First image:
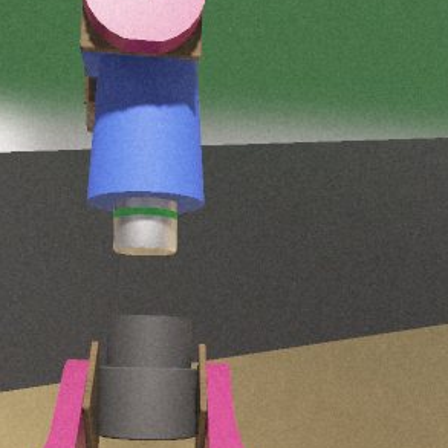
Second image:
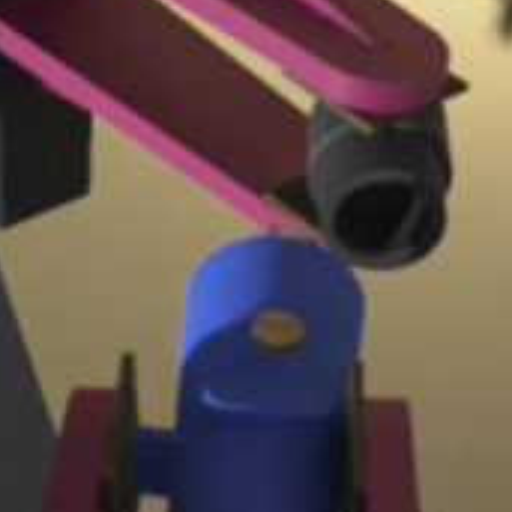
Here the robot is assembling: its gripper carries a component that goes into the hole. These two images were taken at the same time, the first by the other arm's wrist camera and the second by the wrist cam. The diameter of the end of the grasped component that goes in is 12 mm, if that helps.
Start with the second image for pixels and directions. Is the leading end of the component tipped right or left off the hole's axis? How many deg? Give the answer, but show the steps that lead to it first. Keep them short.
Leading end at [280, 260]
30 mm back along its center line: [262, 429]
If it were straight, that would be at [273, 432]
The difference has a component of 10.9 px left
At about 9.05 px/mm, that's 10.9 / 9.05 = 1.2 mm
Its back end leans asin(1.2 / 30) = 2° that way, so its leading end points right
Final answer: Right, 2 degrees

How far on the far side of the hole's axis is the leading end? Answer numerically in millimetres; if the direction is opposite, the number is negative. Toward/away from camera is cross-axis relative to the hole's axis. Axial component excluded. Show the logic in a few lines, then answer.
The second image: leading end at [280, 260], hole at [382, 222]
The first image: leading end at [145, 251], hole at [150, 318]
Let g be the gap along the axis, d the offset away from the second image's camera, and s the offset to the right in the second image
s ≈ -13.4 mm
In the second image it looks 4.1 mm out along the axis: 0.61 g + 0.79 d + 0.05 s = 4.1
In the first image it looks 12.5 mm out along the axis: 1.0 g - 0.01 d - 0.07 s = 12.5
Solving: g = 11.5 mm, d = -2.9 mm
Final answer: -2.9

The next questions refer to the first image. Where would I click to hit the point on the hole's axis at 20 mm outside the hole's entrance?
[152, 223]

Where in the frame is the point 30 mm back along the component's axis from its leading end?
[147, 94]

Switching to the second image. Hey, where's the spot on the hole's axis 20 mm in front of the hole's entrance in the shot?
[387, 321]

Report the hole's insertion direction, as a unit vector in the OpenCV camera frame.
[0.03, -0.68, 0.73]

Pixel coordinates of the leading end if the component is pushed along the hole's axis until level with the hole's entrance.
[282, 205]

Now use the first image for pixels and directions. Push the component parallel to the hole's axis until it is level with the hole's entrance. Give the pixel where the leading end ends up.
[143, 313]

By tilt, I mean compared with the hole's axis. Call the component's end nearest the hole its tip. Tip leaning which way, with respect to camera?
Away from the camera.
